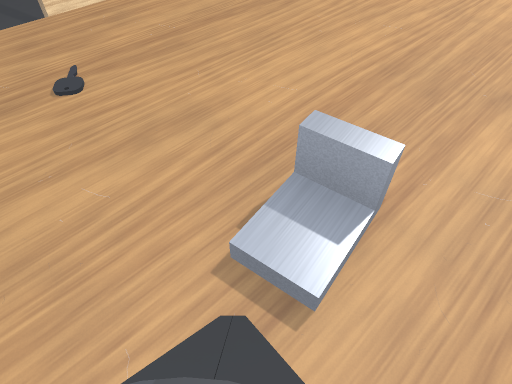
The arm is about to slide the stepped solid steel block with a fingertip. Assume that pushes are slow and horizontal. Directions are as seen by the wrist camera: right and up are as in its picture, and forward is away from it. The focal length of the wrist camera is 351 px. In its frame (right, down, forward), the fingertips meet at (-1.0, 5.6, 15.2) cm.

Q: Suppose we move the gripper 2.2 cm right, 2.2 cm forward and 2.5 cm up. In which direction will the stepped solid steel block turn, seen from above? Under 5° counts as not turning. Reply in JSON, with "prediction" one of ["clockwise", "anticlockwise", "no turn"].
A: {"prediction": "no turn"}

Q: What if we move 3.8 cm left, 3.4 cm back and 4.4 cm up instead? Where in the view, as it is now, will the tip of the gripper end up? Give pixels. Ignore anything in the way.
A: (113, 228)

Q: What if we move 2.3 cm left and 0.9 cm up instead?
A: (179, 301)
